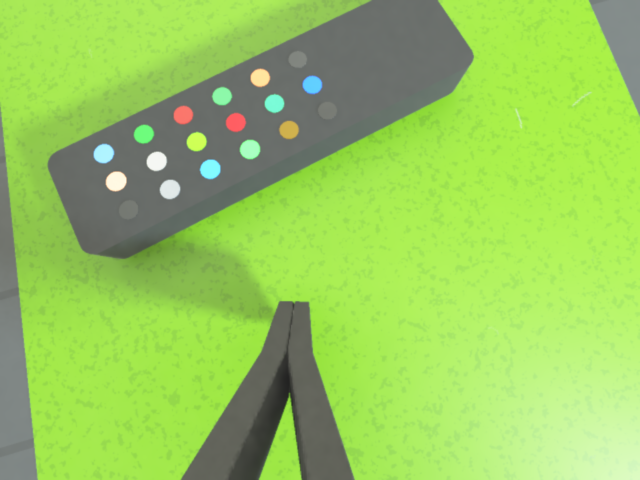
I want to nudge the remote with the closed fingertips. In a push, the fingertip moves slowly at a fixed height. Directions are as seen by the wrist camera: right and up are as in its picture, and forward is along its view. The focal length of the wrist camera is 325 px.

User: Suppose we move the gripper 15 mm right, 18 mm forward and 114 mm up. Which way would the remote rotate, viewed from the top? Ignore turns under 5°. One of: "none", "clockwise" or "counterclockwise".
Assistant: counterclockwise
